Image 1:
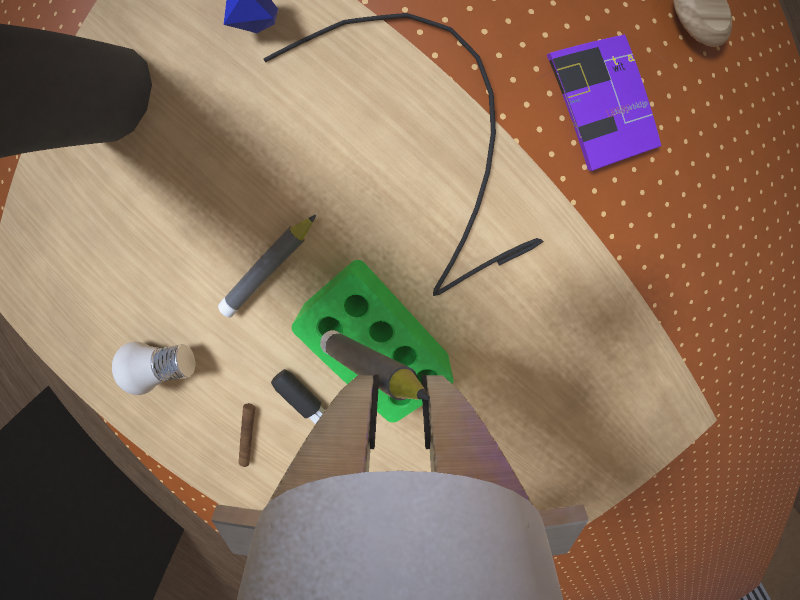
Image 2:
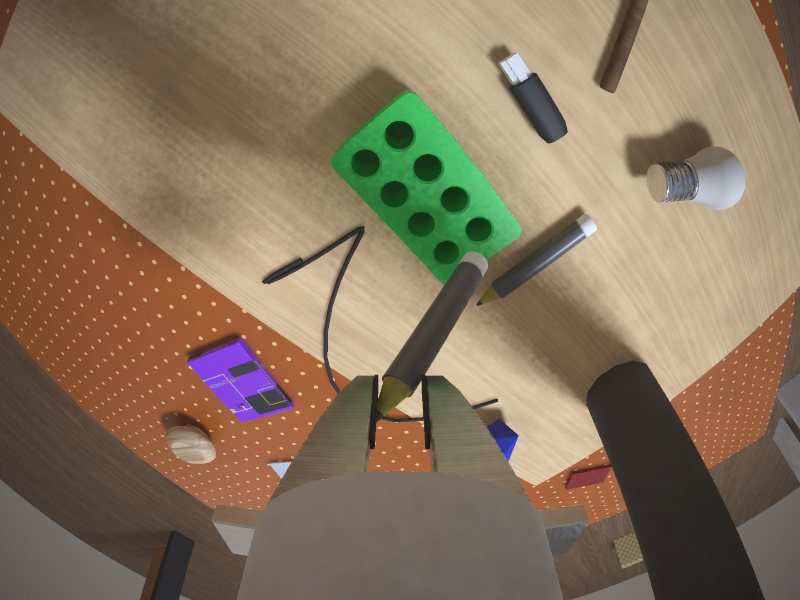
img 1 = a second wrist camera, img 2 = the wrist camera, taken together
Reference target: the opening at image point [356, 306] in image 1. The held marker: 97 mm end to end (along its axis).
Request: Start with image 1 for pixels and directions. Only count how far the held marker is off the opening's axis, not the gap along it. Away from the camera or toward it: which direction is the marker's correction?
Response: Toward the camera.
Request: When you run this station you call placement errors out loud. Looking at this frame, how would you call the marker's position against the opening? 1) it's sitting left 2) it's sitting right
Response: 1
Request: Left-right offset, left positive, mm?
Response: 7.7 mm
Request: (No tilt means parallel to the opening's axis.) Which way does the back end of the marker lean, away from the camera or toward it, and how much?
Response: Toward the camera, 23.7 degrees.
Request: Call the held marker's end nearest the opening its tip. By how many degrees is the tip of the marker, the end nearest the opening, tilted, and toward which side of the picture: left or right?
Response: 23.1° to the left
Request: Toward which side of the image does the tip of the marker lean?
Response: Left
